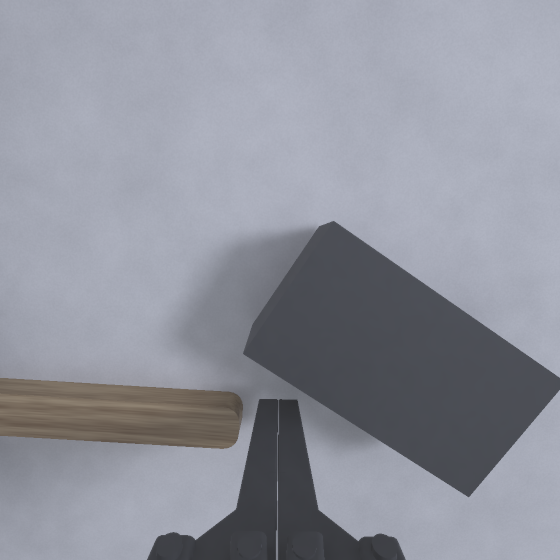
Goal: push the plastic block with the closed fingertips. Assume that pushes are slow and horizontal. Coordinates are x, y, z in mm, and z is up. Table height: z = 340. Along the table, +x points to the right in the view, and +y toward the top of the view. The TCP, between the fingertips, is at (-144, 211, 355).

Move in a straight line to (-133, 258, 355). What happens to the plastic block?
It slides, and turns clockwise by about 35° (seen from above).

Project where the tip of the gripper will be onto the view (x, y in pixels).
(308, 298)

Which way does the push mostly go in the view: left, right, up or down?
up

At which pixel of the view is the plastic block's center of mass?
(386, 349)

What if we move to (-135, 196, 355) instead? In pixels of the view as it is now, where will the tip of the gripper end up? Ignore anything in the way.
(299, 452)

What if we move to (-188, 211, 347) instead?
(170, 406)

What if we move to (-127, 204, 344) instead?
(316, 417)

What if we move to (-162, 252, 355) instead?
(227, 314)

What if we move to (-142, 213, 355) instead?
(282, 413)
